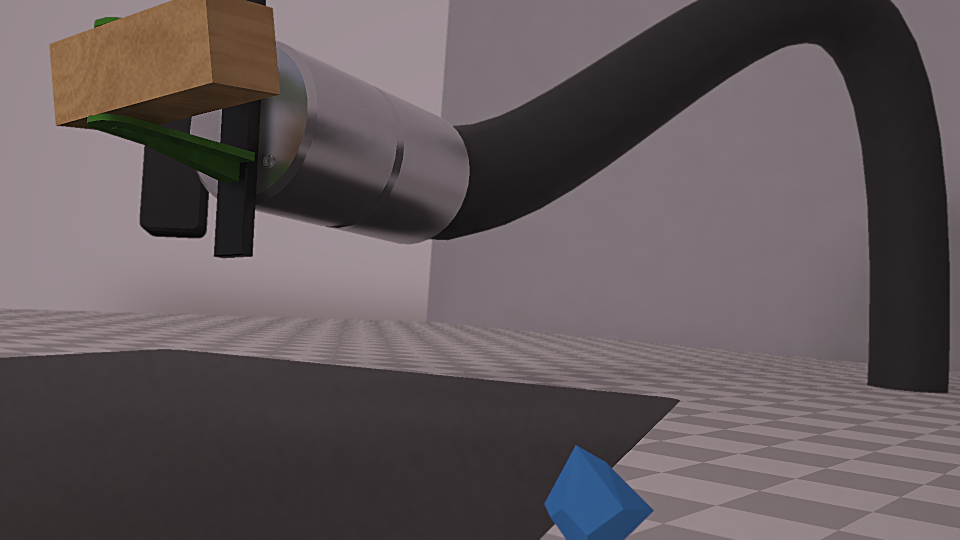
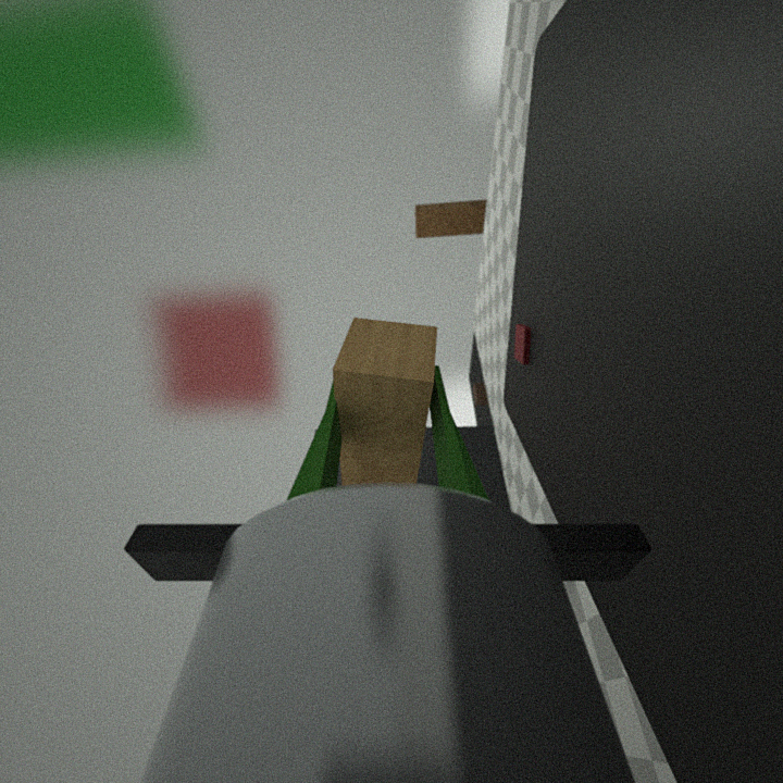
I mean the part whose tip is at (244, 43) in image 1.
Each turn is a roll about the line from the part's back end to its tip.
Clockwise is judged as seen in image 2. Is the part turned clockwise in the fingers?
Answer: yes
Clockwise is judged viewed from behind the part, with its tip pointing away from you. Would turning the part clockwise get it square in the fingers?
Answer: no
